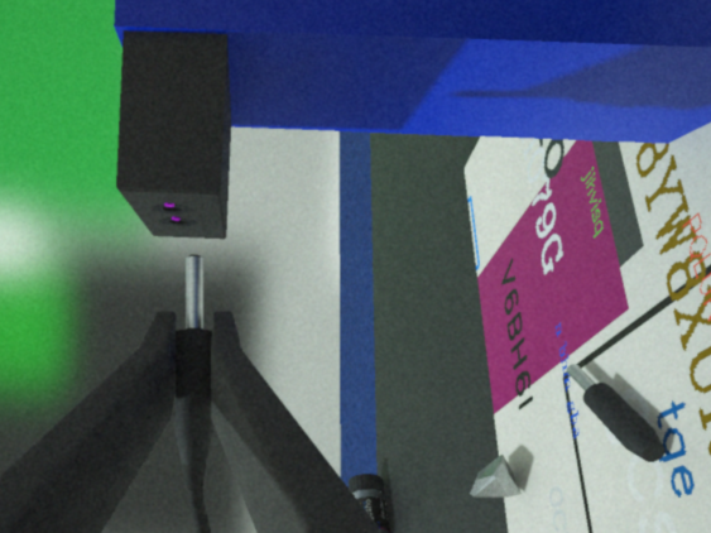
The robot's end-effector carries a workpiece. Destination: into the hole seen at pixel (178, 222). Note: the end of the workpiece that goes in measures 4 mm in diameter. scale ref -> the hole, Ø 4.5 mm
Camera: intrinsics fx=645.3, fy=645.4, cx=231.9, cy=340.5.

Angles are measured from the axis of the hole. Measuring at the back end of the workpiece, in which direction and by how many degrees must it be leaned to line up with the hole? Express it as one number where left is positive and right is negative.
+2.2°

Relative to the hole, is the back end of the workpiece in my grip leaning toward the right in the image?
Yes

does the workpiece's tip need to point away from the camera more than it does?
no

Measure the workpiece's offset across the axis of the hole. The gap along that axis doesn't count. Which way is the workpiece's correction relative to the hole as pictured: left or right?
Left

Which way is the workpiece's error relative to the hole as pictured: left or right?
Right

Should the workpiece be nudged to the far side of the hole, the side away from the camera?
Yes

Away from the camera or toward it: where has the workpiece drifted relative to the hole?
Toward it
